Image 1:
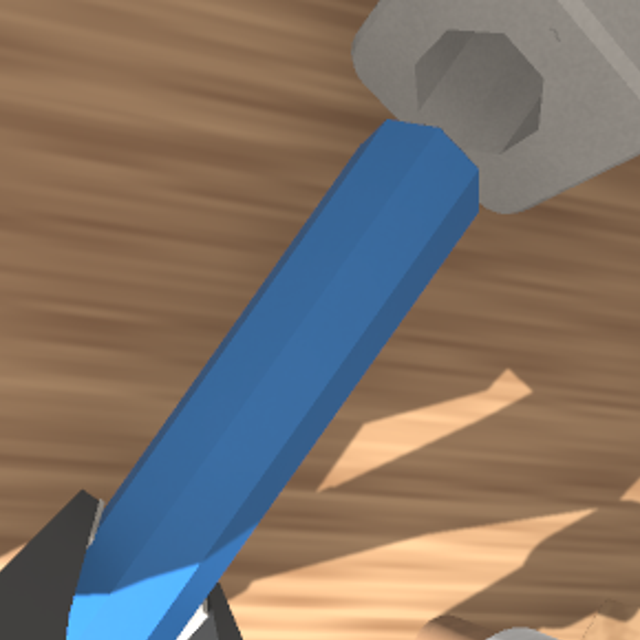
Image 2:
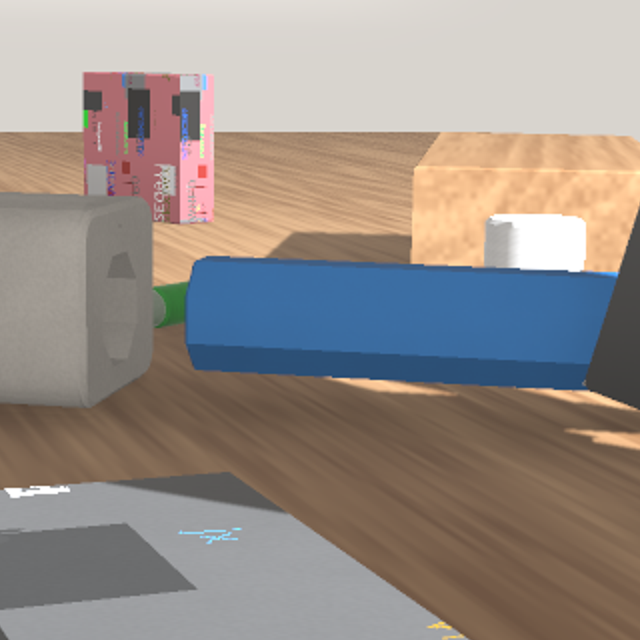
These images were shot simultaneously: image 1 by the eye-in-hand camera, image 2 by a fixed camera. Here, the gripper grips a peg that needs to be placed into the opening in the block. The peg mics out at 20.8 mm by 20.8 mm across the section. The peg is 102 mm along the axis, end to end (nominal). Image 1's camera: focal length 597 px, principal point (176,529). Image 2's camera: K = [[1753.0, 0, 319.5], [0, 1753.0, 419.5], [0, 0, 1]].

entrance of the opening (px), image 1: (475,96)
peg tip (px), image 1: (420,175)
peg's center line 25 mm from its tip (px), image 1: (331,301)
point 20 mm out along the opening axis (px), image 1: (404,197)
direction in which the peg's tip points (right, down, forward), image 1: [0.58, -0.82, -0.01]
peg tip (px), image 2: (198,312)
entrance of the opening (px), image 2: (120,308)
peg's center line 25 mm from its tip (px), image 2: (327,318)
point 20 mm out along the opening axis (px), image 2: (221,313)
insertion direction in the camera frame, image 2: [-0.98, -0.06, 0.19]
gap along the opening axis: 15.6 mm
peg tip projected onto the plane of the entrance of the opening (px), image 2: (120,308)
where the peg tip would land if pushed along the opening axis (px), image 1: (475,96)
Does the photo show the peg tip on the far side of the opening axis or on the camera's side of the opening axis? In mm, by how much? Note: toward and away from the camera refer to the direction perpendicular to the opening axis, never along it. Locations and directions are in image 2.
0.0 mm
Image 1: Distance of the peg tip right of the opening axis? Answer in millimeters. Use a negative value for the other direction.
0.0
